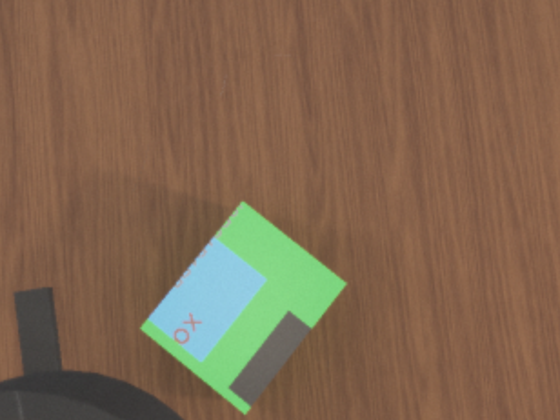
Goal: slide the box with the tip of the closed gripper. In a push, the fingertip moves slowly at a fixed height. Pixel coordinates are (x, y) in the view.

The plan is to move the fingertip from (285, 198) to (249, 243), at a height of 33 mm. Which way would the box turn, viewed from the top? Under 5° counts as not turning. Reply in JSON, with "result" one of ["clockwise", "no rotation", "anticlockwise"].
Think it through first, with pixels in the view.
In the view, it goes mostly down.
The center of mass is at (243, 305).
The push's line passes left of the center of mass.
Pushing down, left of the center of mass, turns it counterclockwise.
Answer: {"result": "anticlockwise"}
